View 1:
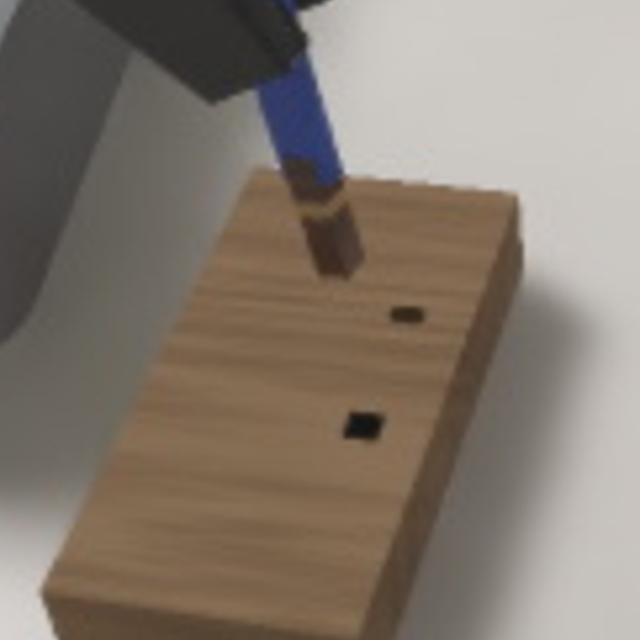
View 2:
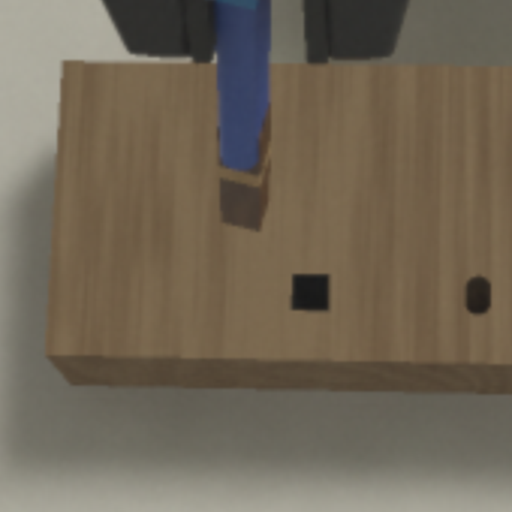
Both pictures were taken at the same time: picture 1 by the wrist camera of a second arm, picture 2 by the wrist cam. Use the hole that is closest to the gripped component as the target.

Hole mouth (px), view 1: (363, 426)
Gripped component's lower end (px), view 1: (342, 268)
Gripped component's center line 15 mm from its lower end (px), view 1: (303, 141)
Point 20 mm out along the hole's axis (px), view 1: (342, 294)
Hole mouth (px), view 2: (310, 292)
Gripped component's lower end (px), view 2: (245, 211)
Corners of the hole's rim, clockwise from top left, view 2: (292, 274), (329, 274), (328, 310), (291, 310)
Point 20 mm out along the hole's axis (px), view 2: (297, 222)
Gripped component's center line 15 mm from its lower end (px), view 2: (244, 109)
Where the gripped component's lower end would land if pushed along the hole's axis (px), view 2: (273, 310)
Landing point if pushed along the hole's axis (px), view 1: (372, 454)
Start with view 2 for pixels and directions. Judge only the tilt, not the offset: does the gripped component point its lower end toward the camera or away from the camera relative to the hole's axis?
Toward
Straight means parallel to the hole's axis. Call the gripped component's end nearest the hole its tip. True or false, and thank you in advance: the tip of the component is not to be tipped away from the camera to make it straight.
False
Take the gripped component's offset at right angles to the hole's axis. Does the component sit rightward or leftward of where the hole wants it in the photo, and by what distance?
Leftward, 4.6 mm
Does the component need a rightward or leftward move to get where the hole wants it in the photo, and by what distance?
Rightward, 4.6 mm
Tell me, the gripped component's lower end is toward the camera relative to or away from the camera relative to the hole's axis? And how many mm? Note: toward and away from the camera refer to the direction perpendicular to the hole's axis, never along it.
1.1 mm toward
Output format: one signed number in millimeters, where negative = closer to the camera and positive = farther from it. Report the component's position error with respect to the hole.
-1.1
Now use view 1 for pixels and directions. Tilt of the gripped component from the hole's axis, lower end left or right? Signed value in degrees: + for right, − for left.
7
